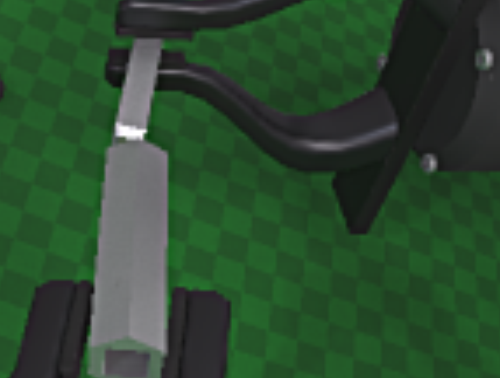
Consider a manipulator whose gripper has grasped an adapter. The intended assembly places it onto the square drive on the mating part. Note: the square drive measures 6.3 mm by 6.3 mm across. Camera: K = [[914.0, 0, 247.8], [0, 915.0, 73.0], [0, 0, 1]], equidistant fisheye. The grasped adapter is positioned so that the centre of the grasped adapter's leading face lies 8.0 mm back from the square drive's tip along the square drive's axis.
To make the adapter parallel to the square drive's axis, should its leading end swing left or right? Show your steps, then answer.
Leading end at [136, 163]
30 mm back along its center line: [130, 279]
If it were straight, that would be at [114, 289]
The difference has a component of 13.6 px right
At about 6.08 px/mm, that's 13.6 / 6.08 = 2.2 mm
Its back end leans asin(2.2 / 30) = 4° that way, so its leading end points left
Answer: right

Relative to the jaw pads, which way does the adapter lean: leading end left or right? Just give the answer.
left

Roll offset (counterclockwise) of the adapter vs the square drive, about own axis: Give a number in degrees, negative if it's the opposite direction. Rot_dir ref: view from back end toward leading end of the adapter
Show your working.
Across its leading end, its midline runs from [106, 161] to [166, 165]
Matched to the square drive, that would run from [106, 158] to [166, 168]
So it's rolled about 6° counterclockwise
Answer: +6

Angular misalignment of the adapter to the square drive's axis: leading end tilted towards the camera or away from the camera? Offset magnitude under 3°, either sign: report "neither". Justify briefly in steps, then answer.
If it were straight, the adapter would be seen about 45° from end-on
It's seen about 39° from end-on
Its back end leans 45 - 39 = 6° towards the camera, so its leading end points away from the camera
Answer: away

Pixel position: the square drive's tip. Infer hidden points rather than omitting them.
[127, 143]

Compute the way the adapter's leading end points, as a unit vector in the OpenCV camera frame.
[-0.06, -0.56, 0.83]

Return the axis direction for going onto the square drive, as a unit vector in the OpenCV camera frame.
[0.04, -0.63, 0.78]

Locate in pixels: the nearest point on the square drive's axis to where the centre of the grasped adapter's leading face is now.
[121, 172]

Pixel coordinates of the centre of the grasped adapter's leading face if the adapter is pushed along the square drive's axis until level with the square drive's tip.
[141, 134]
